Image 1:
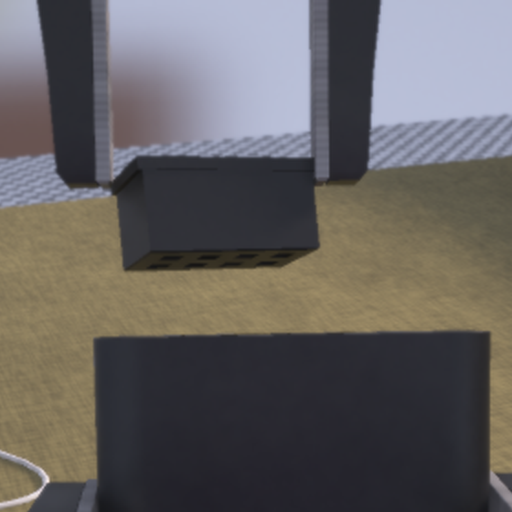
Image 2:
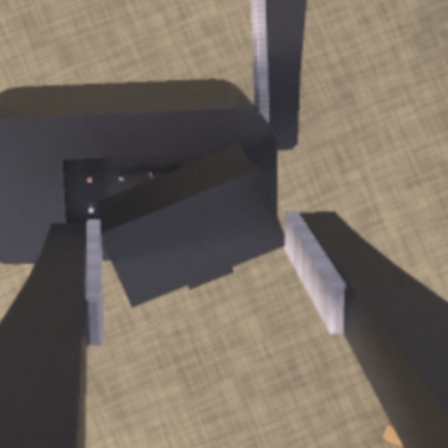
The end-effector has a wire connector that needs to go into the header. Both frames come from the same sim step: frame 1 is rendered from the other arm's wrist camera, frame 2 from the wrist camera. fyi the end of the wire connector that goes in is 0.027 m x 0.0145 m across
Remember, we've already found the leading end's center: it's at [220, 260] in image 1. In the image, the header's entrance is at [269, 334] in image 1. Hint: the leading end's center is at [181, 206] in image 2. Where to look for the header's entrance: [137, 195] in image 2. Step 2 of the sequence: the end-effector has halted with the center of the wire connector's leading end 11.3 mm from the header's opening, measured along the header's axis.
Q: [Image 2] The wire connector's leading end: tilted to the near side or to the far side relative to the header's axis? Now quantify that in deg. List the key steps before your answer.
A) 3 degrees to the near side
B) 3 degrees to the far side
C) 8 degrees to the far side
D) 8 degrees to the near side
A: If it were straight, the wire connector would be seen about 17° from end-on
It's seen about 25° from end-on
Its tail end leans 25 - 17 = 8° to the far side, so its leading end points to the near side
Final answer: D
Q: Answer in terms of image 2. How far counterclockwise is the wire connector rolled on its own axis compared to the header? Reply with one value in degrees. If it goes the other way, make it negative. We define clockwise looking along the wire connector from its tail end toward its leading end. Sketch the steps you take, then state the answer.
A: Across its leading end, its midline runs from [111, 235] to [251, 178]
Matched to the header, that would run from [106, 212] to [255, 201]
So it's rolled about 20° counterclockwise
Final answer: +20
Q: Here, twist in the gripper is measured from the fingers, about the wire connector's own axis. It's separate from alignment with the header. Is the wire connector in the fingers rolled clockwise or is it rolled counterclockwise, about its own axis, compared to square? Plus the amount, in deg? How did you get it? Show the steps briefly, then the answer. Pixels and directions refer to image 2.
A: Across its leading end, its midline runs from [111, 235] to [251, 178]
Square in the fingers, that would run from [106, 212] to [255, 201]
So it's rolled about 20° counterclockwise
Final answer: counterclockwise, 20 degrees
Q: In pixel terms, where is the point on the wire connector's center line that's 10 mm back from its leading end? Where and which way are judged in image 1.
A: [214, 196]
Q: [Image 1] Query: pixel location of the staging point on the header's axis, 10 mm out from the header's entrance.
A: [269, 269]
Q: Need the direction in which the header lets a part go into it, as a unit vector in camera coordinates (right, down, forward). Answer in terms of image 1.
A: [0.02, 0.99, 0.10]
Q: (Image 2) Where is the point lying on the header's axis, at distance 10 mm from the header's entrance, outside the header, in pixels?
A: [139, 210]
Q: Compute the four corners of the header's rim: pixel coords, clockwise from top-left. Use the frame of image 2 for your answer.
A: [62, 159], [209, 153], [211, 230], [67, 236]
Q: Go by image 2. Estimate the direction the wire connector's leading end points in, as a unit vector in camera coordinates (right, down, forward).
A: [-0.12, -0.36, 0.92]
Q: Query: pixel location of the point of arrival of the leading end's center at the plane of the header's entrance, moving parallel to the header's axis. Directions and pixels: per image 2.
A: [176, 190]
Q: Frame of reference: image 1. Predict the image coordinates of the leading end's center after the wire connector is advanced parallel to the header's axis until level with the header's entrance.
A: [222, 334]
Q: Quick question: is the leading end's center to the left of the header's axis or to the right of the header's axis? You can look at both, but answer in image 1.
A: left
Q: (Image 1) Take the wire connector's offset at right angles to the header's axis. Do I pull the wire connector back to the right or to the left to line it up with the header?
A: right
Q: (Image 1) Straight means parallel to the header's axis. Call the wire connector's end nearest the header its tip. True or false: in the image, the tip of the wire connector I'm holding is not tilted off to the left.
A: True
